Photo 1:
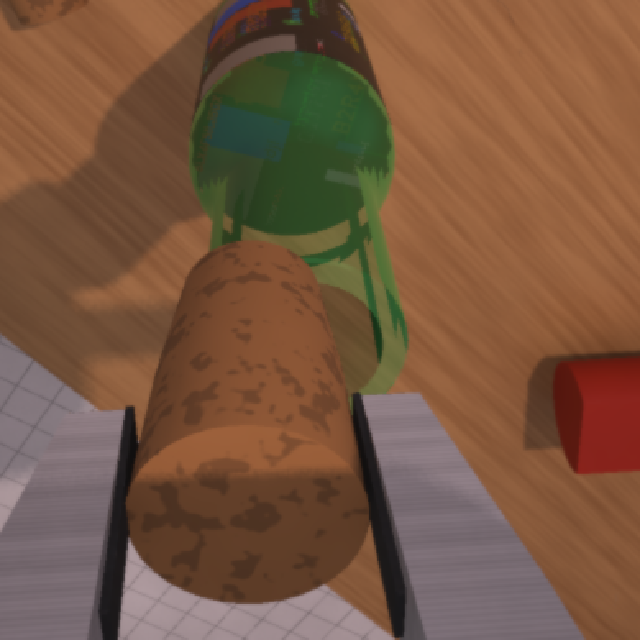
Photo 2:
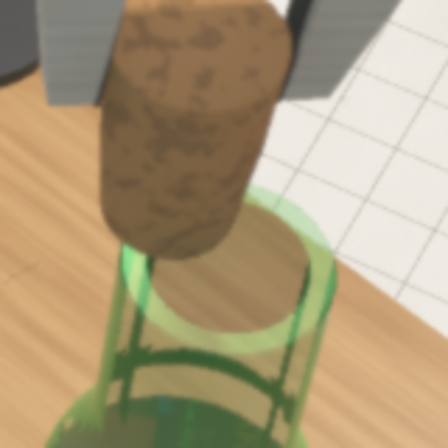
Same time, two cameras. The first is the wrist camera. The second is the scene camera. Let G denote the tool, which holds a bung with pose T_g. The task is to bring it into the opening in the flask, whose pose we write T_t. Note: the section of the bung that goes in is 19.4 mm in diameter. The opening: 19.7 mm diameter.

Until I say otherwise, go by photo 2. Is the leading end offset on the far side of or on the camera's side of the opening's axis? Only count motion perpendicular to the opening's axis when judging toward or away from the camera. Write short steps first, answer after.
Photo 2: leading end at (167, 205), opening at (228, 265)
Photo 1: leading end at (251, 299), opening at (303, 348)
Let g be the gap along the axis, d the offset away from photo 2's camera, and s the offset to the right in photo 2
s ≈ -8.4 mm
In photo 2 it looks 5.6 mm out along the axis: 0.58 g + 0.82 d + 0.01 s = 5.6
In photo 1 it looks -5.9 mm out along the axis: 0.62 g - 0.74 d + 0.28 s = -5.9
Solving: g = 1.4 mm, d = 6.0 mm
Answer: Far side
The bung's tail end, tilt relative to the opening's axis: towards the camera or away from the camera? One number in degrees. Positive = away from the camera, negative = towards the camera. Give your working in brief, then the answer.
Leading end at (167, 205)
30 mm back along its center line: (197, 52)
If it were straight, that would be at (196, 54)
The difference has a component of 1.7 px away from the camera
At about 6.84 px/mm, that's 1.7 / 6.84 = 0.2 mm
Its tail end leans asin(0.2 / 30) = 0° that way
Answer: 0
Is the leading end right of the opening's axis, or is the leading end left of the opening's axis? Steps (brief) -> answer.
Leading end at (167, 205), opening at (228, 265)
Gap along the axis ≈ 1.4 mm
Pushed straight in, it lands at (166, 212)
Its miss has a component of 71.3 px left
Scale that way ≈ 8.44 px/mm
Offset = 71.3 / 8.44 = 8.4 mm
Answer: Left
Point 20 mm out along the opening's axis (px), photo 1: (311, 471)
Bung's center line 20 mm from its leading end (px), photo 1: (249, 418)
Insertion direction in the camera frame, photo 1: [0.01, -0.42, 0.91]
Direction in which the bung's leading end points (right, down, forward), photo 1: [0.00, -0.42, 0.91]
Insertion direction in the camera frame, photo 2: [0.06, 0.59, 0.81]
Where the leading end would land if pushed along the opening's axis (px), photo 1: (251, 293)
